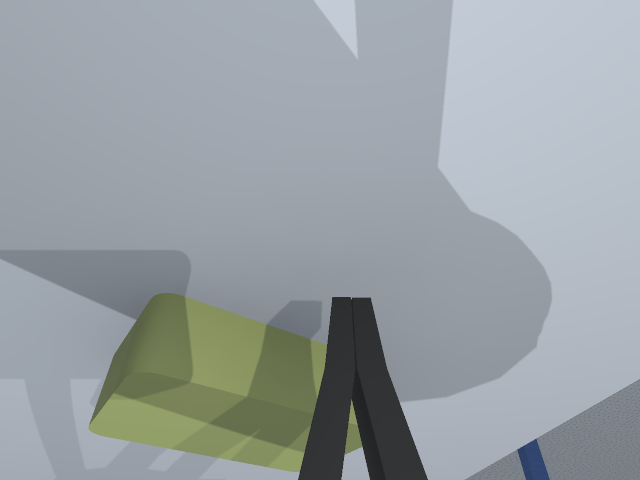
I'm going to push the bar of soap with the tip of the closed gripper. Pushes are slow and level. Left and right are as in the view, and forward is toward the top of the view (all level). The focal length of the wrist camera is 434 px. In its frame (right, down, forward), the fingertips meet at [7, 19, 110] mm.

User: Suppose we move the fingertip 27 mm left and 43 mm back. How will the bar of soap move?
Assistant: It slides along with almost no turn.

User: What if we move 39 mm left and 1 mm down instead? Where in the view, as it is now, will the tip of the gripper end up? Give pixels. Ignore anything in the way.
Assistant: [195, 310]

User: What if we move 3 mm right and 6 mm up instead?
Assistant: [363, 334]

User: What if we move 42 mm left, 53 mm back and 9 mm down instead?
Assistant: [223, 374]

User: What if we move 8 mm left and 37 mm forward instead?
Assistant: [314, 206]
